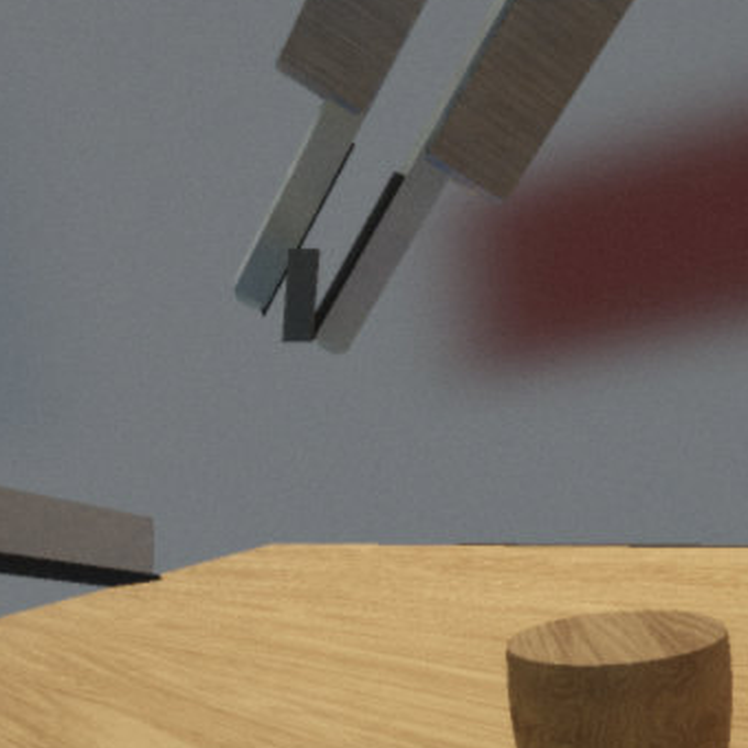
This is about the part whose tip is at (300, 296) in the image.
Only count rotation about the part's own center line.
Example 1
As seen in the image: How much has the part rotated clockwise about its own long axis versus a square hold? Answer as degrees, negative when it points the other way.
-25
